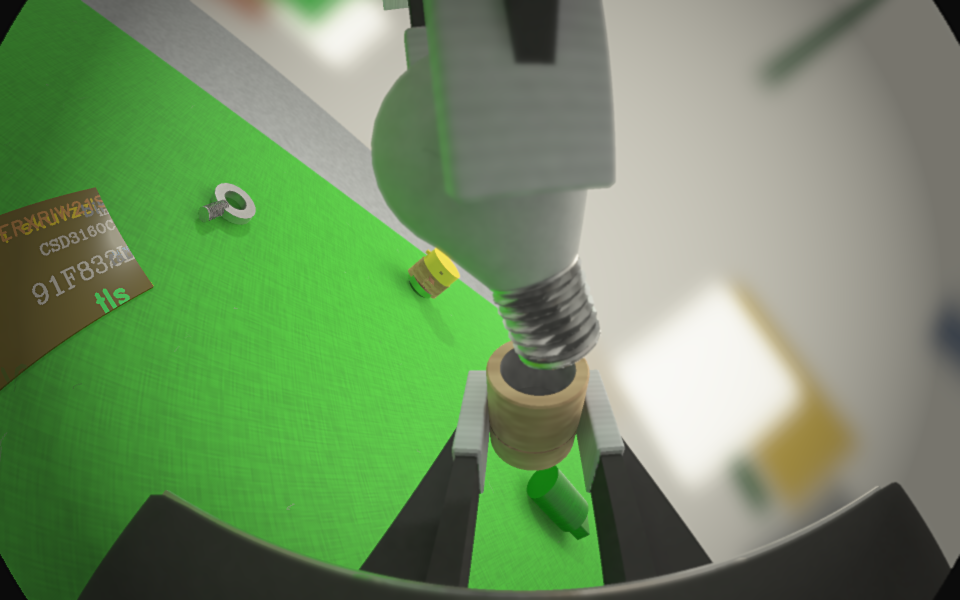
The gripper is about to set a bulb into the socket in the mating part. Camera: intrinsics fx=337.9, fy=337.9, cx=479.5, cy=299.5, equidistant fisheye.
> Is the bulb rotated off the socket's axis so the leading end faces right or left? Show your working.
Leading end at (559, 342)
20 mm back along its center line: (514, 224)
If it were straight, that would be at (569, 219)
The difference has a component of 55.2 px left
At about 7.67 px/mm, that's 55.2 / 7.67 = 7.2 mm
Its rear end leans asin(7.2 / 20) = 21° that way, so its leading end points right
Answer: right

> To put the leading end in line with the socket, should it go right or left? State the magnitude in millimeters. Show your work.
Leading end at (559, 342), socket at (538, 367)
Gap along the axis ≈ 12.6 mm
Pushed straight in, it lands at (553, 395)
Its miss has a component of 17.6 px right
Scale that way ≈ 5.26 px/mm
Offset = 17.6 / 5.26 = 3.3 mm
Answer: 3.3 mm left

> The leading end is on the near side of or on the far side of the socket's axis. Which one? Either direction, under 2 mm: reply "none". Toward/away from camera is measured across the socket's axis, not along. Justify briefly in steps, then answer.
Leading end at (559, 342), socket at (538, 367)
Gap along the axis ≈ 12.6 mm
Pushed straight in, it lands at (553, 395)
Its miss has a component of 26.9 px to the near side
Scale that way ≈ 3.79 px/mm
Offset = 26.9 / 3.79 = 7.1 mm
Answer: near side

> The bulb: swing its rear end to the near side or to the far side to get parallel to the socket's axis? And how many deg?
3 deg to the near side

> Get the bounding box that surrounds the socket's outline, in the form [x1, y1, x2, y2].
[499, 342, 576, 395]

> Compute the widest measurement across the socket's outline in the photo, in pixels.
76

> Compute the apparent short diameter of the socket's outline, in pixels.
53

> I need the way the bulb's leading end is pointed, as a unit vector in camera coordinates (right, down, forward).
[0.39, 0.84, 0.38]

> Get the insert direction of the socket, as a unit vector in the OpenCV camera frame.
[0.06, 0.84, 0.54]
